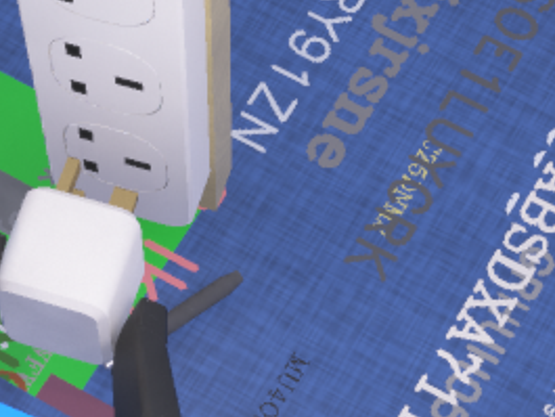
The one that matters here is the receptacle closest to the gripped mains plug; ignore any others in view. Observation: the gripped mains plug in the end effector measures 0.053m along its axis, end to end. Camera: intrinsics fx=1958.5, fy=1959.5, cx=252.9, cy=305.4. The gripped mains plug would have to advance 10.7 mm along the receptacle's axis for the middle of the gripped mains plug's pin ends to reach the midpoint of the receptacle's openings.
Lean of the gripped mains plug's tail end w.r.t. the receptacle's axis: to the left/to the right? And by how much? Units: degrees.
0°
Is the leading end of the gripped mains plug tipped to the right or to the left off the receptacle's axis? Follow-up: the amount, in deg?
0°
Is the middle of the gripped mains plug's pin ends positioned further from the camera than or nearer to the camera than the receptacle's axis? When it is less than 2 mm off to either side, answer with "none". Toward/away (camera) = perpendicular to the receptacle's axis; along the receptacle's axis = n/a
none
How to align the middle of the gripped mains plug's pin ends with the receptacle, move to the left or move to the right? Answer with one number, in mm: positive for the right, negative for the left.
+0.1
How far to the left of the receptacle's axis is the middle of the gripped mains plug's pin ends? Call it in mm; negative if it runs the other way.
+0.1
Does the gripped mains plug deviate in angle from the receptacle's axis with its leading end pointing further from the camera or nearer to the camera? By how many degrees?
further, 1°
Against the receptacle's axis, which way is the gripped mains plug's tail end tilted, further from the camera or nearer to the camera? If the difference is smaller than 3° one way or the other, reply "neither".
neither
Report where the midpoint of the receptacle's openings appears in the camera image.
(115, 158)
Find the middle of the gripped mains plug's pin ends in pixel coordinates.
(105, 185)
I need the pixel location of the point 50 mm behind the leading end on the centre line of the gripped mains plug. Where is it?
(54, 320)
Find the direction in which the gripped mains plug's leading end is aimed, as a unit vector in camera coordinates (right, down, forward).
[0.29, -0.87, 0.39]
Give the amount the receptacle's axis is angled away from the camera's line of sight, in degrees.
65°
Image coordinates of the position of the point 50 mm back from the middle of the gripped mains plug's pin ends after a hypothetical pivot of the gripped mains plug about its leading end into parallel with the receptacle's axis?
(54, 320)
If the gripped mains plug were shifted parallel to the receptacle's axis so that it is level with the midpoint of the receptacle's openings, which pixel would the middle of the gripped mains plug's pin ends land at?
(115, 157)
